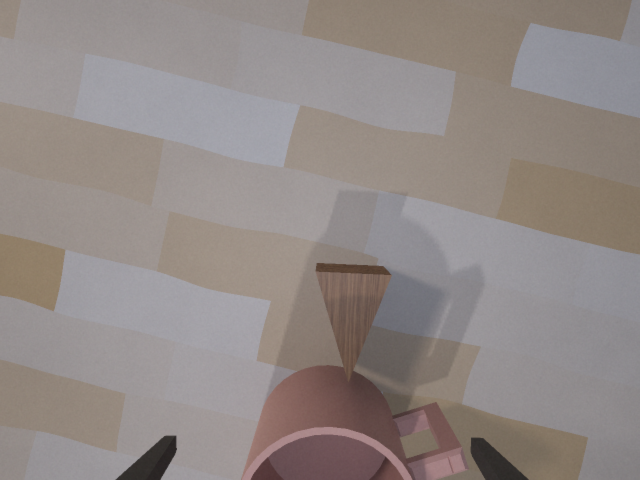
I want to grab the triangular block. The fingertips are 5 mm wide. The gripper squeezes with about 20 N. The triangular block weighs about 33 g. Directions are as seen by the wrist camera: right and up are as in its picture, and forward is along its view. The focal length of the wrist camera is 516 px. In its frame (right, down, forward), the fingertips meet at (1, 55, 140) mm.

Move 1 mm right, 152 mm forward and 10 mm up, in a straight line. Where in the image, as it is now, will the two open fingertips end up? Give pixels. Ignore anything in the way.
(253, 319) and (394, 320)

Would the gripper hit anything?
No

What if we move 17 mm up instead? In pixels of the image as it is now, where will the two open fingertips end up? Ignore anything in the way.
(176, 380) and (470, 381)

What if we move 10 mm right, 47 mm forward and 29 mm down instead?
(238, 471) and (459, 473)
